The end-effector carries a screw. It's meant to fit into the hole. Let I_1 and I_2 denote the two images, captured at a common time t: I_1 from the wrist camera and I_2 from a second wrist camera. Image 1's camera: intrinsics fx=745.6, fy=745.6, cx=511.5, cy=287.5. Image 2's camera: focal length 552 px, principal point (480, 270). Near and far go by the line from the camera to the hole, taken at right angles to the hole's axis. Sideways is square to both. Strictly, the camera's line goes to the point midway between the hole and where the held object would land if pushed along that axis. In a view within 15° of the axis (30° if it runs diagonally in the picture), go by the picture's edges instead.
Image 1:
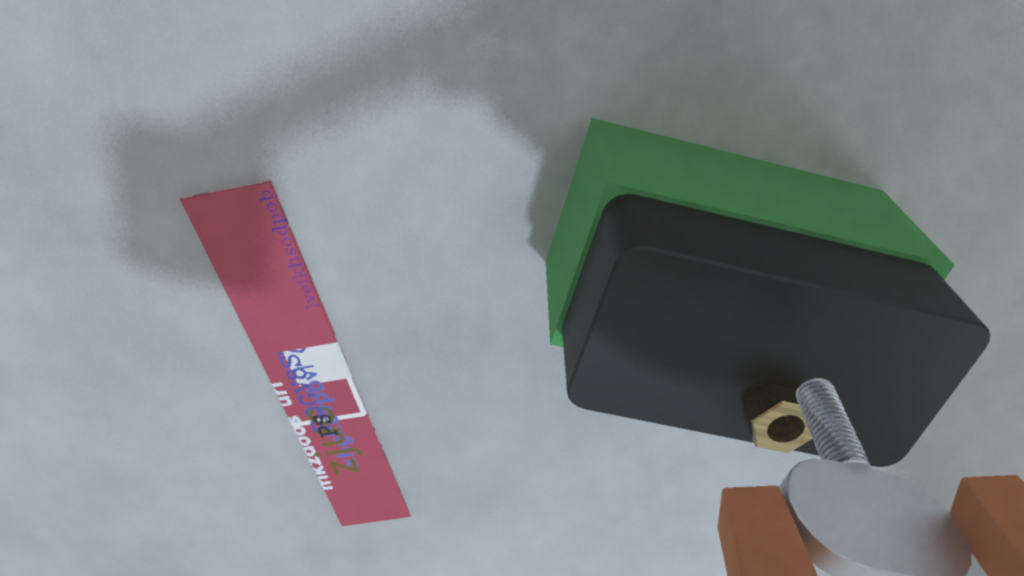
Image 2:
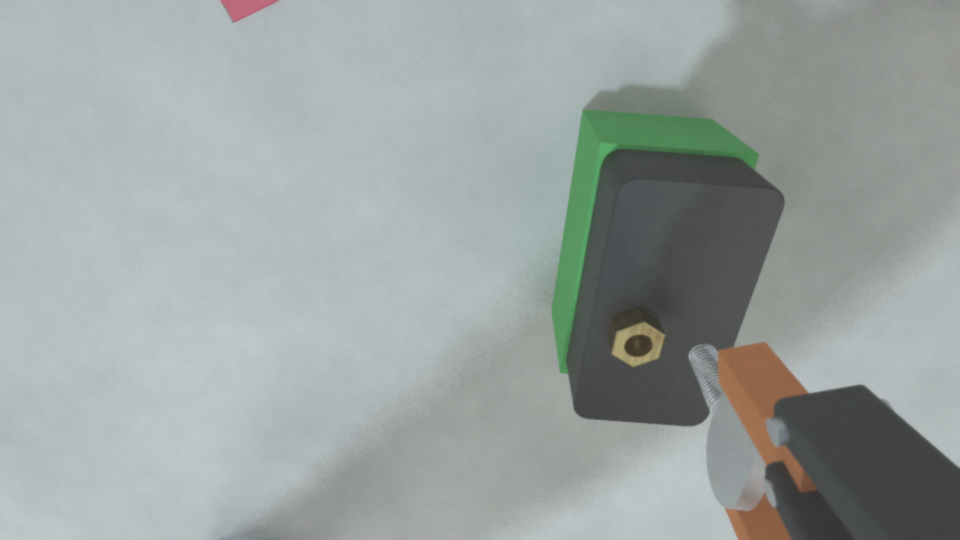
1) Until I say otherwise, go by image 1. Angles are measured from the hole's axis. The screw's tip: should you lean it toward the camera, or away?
away
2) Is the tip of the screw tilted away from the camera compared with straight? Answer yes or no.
no
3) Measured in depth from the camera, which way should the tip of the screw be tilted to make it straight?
Away from the camera
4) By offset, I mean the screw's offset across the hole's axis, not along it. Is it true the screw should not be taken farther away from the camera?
No
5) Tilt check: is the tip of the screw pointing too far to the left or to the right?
right
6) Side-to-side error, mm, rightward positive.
8.8 mm
